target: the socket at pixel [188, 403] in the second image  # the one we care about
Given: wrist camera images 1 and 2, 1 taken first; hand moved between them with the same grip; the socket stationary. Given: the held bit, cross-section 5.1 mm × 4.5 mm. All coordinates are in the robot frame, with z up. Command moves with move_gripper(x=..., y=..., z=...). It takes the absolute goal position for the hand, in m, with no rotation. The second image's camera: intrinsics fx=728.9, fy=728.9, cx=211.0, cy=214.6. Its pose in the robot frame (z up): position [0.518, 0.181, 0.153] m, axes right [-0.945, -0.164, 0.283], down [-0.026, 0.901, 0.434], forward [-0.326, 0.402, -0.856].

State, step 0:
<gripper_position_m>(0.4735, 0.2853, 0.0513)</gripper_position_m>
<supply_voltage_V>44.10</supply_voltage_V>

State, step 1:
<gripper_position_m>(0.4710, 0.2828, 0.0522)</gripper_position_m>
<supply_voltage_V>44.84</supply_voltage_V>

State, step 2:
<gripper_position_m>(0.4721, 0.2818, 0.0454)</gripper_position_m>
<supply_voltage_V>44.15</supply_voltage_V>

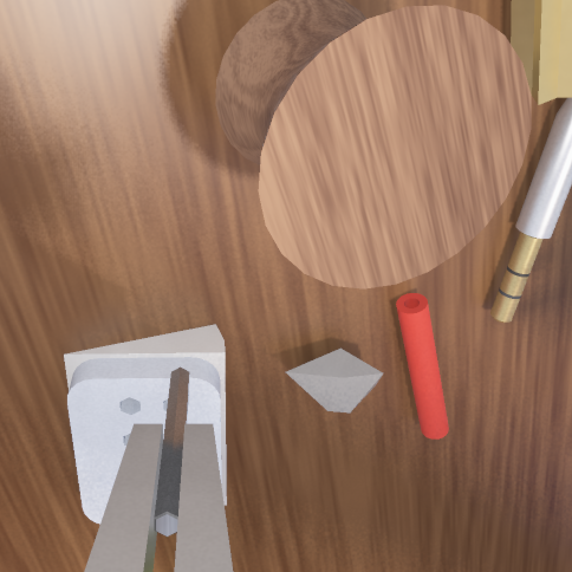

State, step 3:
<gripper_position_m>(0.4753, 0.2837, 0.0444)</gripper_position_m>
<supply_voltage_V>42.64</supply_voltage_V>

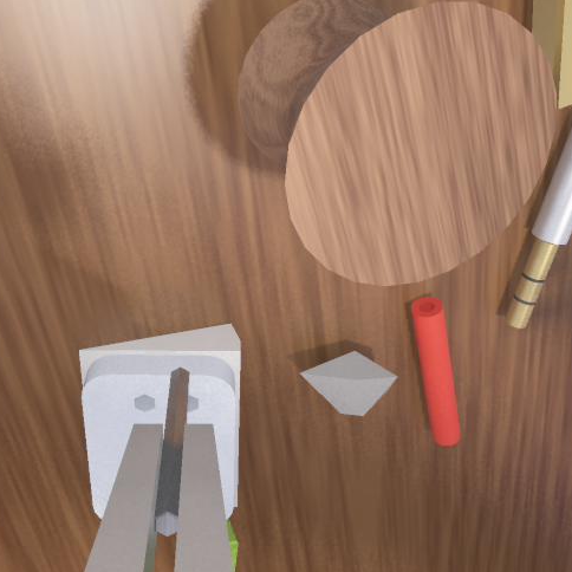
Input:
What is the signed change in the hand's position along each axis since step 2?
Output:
(0.0032, 0.0019, -0.0010)
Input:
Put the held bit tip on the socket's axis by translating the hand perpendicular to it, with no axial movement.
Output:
move_gripper(x=0.4721, y=0.2925, z=0.0449)
